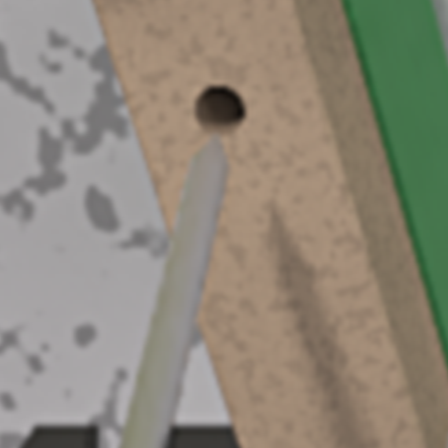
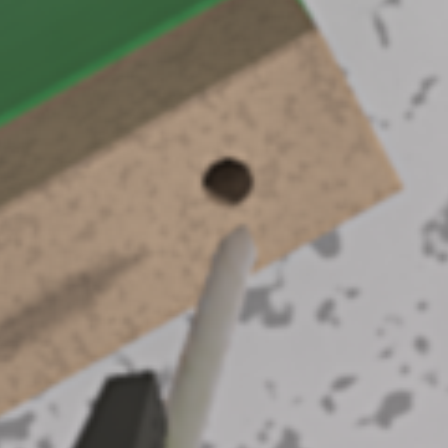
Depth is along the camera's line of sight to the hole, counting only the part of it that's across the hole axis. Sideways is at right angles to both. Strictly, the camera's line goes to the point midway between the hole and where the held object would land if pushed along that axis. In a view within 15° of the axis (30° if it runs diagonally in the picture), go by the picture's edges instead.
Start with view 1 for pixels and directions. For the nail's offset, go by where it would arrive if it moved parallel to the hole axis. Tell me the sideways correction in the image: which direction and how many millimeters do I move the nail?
Left, 1.5 mm
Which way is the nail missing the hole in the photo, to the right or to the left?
It's missing it to the right.
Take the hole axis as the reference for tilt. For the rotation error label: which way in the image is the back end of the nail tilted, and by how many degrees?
Right, 2°
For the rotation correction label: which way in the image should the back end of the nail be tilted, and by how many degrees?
Left, 2°
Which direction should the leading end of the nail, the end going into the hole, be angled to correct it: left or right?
right
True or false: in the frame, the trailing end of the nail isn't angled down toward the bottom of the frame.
False
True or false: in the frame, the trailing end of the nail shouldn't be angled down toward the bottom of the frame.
True
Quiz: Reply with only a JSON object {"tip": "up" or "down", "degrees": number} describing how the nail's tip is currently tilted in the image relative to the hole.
{"tip": "up", "degrees": 17}
